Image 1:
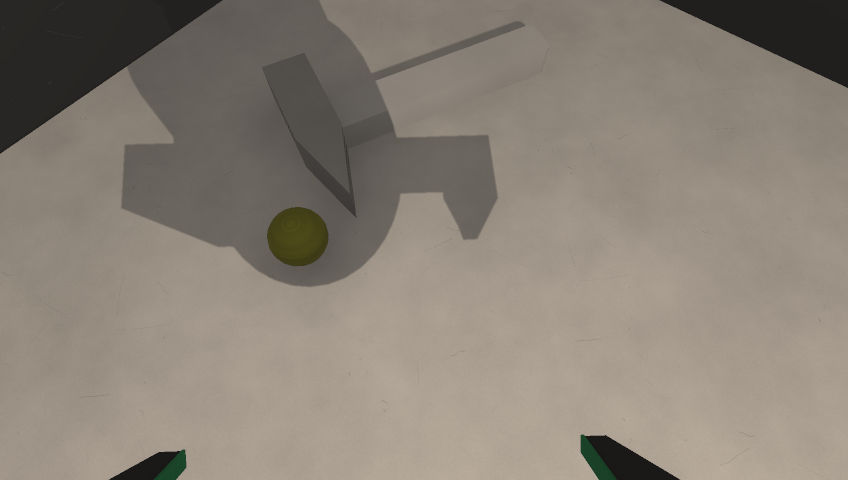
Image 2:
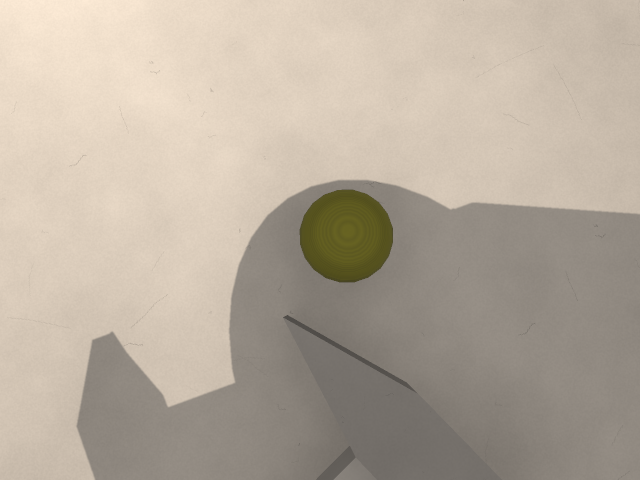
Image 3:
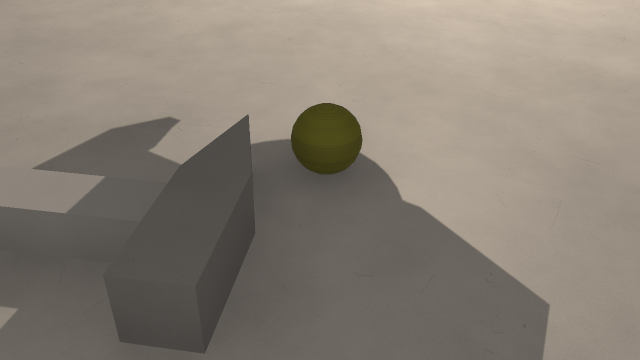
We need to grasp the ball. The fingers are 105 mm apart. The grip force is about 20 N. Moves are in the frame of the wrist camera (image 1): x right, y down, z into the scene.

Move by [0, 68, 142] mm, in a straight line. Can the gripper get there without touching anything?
No.

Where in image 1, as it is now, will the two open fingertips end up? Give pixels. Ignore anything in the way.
[312, 461] and [496, 454]

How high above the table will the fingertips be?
-44 mm
